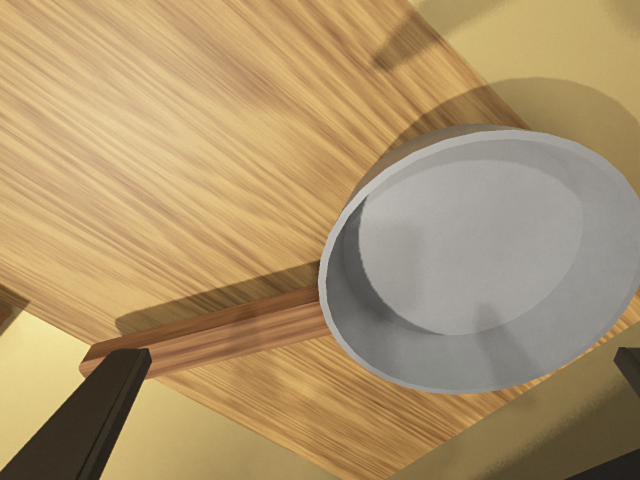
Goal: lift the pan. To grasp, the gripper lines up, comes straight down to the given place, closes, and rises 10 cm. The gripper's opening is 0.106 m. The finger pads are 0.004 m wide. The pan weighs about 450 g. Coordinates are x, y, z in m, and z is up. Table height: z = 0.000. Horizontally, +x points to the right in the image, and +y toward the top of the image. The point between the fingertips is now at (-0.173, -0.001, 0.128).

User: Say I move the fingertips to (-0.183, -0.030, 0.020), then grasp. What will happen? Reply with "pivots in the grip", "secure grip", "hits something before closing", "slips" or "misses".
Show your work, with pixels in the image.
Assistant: Open fingertips: (217, 228) and (447, 226)
Their height above the table: 0.020 m
Way in: clear.
The fingers overlap it by 0.016 m from their tips.
Width at the pads: 0.008 m
Once gripped, the pads press on it about 15° from head-on.
Weight: about 450 g
Center of mass: (439, 263), 0.059 m horizontally from the middle of where it's gripped
That's more twist than the pads can resist.
Answer: pivots in the grip

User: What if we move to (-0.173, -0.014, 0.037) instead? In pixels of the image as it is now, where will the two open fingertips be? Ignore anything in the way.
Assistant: (230, 216) and (487, 213)

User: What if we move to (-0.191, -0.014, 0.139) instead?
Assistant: (69, 426) and (539, 428)

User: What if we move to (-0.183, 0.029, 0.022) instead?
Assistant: (201, 101) and (472, 95)

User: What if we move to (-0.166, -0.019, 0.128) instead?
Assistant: (189, 405) and (617, 406)
